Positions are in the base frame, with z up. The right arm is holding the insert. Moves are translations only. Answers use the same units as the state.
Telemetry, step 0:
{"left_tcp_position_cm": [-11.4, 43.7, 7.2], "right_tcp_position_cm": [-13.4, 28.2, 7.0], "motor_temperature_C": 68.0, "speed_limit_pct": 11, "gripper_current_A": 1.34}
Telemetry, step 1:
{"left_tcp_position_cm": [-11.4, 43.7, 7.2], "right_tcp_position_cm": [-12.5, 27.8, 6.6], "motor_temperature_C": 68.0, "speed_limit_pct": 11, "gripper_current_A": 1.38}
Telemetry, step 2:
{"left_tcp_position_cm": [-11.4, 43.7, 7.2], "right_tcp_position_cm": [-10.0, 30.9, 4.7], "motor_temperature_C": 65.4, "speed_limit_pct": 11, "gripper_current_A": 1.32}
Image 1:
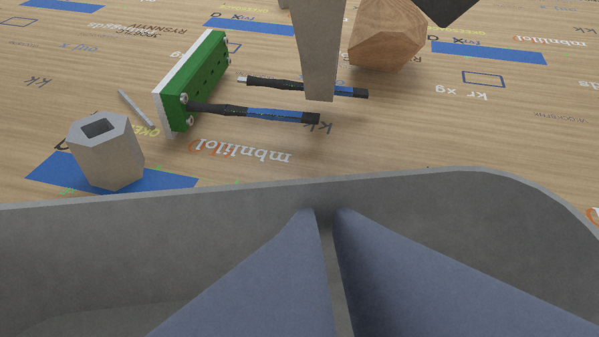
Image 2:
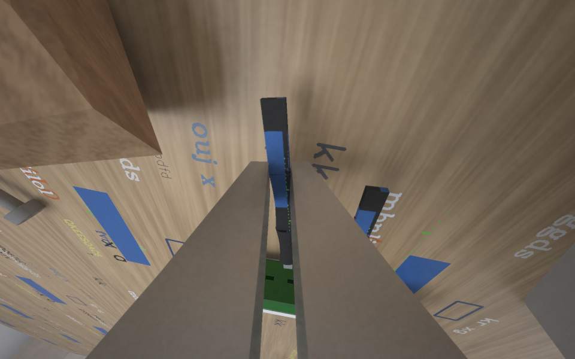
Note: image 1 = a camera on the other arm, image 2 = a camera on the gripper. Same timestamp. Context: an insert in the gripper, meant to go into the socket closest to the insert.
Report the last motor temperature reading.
65.4 C
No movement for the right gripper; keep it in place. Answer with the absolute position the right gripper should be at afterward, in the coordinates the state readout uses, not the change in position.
[-10.0, 30.9, 4.7]
